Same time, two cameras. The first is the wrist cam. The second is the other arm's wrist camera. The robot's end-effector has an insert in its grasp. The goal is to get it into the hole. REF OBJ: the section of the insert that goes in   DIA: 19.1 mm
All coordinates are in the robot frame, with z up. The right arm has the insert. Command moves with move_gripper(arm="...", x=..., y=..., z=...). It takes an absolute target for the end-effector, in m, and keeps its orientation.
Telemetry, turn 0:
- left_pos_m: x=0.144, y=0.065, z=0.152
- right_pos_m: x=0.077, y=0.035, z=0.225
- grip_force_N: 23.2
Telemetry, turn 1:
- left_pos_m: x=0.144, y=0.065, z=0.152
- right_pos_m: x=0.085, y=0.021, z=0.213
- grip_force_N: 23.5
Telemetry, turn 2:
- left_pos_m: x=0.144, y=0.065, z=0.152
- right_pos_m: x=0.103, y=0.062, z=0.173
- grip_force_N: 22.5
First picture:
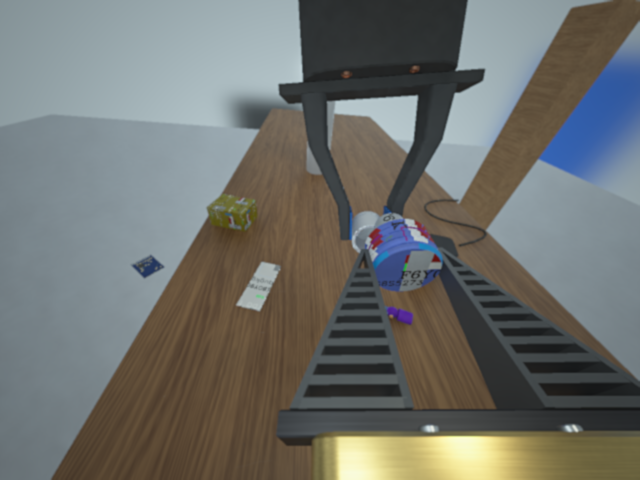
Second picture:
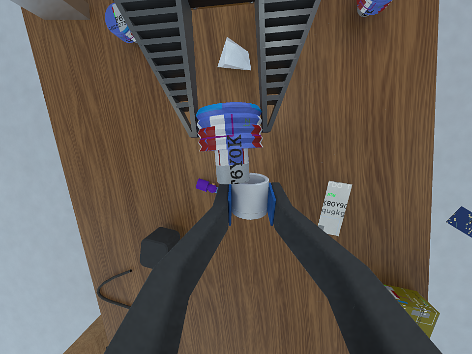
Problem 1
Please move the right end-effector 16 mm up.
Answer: move_gripper(arm="right", x=0.103, y=0.062, z=0.189)
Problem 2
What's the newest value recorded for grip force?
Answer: 22.5 N
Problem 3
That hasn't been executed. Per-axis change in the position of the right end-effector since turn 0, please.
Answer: x=0.026, y=0.027, z=-0.052
